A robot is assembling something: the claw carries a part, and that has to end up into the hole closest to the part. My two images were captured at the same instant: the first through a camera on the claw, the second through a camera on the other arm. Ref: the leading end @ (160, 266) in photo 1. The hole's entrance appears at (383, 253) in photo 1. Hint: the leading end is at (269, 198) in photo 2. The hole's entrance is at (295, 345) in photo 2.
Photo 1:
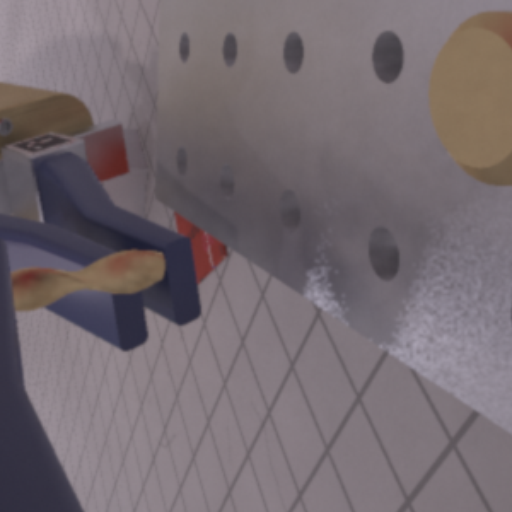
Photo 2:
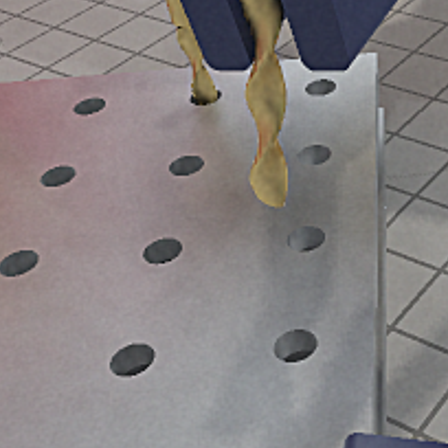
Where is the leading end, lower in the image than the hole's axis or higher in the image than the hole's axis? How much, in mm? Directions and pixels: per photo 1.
1.5 mm lower
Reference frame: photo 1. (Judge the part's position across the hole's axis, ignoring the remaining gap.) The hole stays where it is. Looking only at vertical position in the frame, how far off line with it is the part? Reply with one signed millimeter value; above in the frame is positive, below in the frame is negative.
-1.5 mm
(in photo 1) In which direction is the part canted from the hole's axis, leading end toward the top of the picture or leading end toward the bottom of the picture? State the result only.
up
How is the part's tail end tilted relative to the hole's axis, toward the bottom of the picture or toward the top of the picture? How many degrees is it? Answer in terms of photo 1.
9 degrees down
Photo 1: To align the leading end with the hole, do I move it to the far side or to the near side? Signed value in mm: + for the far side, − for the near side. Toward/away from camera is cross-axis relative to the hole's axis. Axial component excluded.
-0.5
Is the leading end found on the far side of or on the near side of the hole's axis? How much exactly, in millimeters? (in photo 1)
0.5 mm to the far side
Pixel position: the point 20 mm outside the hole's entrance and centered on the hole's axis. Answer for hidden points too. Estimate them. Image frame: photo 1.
(236, 254)
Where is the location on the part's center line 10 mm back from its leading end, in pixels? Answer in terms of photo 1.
(84, 279)
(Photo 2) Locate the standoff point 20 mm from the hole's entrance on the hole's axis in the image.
(271, 252)
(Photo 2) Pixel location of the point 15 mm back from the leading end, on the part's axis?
(266, 105)
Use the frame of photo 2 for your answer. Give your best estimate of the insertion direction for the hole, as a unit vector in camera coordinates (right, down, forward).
[0.05, 0.77, 0.64]
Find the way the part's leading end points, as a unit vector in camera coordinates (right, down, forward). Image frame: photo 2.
[-0.10, 0.78, 0.61]
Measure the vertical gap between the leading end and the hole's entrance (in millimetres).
30.0
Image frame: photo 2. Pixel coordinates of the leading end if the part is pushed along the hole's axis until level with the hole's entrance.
(305, 345)
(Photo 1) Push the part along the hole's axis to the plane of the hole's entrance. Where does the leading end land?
(382, 265)
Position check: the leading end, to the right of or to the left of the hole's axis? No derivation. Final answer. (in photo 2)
right
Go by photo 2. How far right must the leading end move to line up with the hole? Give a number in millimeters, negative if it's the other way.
-1.5
